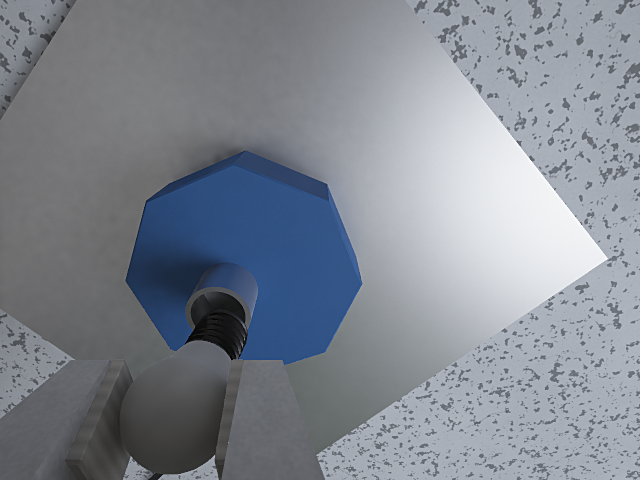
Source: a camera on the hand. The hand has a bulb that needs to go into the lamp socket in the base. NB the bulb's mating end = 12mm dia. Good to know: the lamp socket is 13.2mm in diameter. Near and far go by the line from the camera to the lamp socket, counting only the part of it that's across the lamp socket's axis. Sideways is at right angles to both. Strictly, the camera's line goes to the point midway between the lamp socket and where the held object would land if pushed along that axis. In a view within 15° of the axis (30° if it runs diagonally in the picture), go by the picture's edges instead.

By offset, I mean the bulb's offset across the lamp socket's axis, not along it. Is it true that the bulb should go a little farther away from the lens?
No
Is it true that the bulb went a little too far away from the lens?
Yes
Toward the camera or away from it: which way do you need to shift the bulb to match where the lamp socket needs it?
Toward
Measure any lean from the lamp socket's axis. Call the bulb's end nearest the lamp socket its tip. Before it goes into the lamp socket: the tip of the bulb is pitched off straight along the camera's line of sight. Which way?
Toward the lens
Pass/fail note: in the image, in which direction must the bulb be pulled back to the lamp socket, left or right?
Left
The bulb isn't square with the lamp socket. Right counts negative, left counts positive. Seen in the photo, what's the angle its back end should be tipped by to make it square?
-6°
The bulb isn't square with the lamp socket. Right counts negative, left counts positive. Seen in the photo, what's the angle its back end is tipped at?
6°
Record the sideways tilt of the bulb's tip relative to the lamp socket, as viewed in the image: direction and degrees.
Right, 6°
